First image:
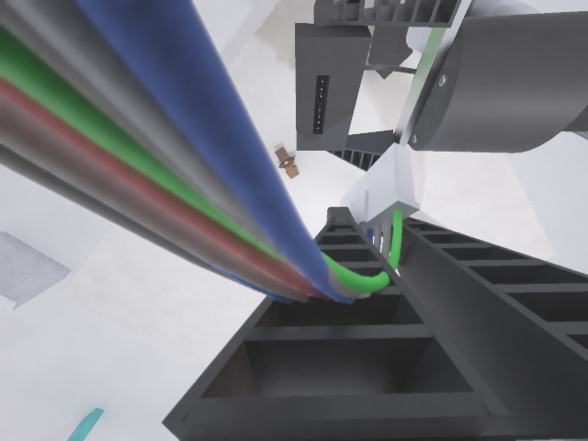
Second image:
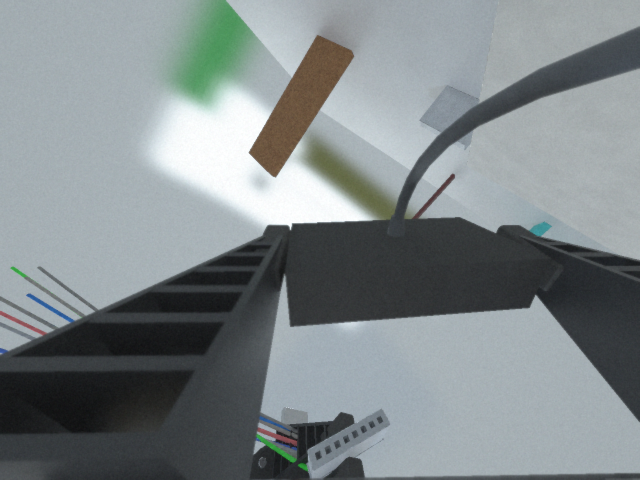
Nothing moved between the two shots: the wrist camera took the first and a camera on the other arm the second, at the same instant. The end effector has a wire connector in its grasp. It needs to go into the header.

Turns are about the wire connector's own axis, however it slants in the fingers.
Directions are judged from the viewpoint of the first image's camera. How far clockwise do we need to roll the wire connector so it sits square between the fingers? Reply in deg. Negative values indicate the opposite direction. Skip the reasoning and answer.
-18
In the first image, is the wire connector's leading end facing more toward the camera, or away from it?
away
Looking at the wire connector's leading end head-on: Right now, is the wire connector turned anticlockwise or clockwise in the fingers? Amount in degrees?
18 deg anticlockwise
